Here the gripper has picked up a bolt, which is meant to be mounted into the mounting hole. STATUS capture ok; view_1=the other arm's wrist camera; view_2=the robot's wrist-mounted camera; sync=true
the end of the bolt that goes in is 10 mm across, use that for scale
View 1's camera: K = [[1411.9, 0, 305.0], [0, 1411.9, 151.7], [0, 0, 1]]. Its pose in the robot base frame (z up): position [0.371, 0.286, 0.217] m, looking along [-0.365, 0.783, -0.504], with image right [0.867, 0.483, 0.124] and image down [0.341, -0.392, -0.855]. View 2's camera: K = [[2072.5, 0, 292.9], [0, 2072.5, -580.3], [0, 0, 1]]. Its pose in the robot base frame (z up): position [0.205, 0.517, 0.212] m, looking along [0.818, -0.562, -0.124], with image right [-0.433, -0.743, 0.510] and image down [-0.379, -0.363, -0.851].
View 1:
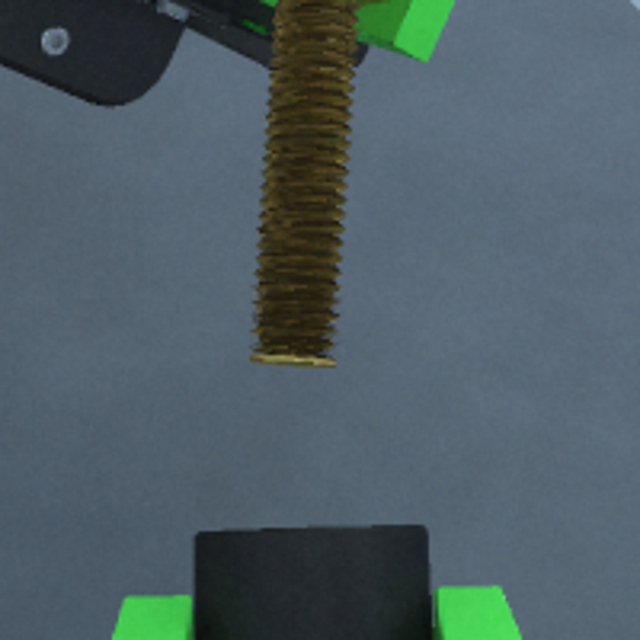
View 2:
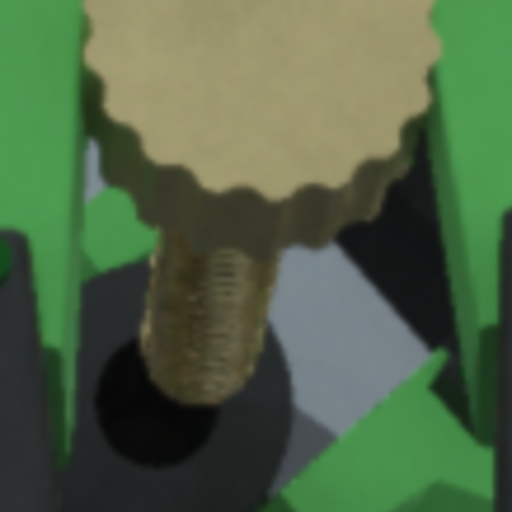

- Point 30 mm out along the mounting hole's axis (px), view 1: [302, 252]
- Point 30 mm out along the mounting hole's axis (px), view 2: [181, 304]
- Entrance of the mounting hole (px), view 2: [157, 399]
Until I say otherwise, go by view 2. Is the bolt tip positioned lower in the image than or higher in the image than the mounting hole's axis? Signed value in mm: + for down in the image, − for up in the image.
-0.2
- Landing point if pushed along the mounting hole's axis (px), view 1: [296, 529]
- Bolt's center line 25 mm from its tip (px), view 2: [225, 214]
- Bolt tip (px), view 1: [291, 365]
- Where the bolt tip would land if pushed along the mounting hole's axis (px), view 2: [185, 398]
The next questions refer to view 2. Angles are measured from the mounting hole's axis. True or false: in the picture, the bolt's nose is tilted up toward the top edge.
False
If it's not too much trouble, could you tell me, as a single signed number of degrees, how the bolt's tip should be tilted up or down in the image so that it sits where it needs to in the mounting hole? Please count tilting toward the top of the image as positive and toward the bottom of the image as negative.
+7°
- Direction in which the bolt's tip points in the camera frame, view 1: [-0.07, 0.98, -0.19]
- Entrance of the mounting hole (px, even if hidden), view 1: [310, 529]
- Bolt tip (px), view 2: [200, 347]
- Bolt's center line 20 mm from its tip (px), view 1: [304, 183]
